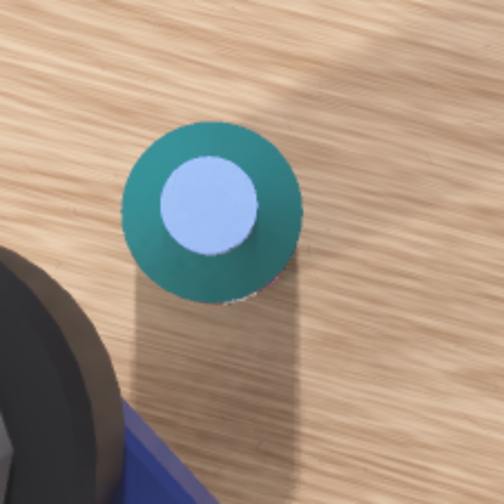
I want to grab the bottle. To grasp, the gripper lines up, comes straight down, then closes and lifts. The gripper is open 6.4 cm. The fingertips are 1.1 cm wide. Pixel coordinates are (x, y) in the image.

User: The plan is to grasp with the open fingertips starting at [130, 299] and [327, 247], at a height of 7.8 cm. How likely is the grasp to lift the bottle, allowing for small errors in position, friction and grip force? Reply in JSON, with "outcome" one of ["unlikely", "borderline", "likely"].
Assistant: {"outcome": "borderline"}
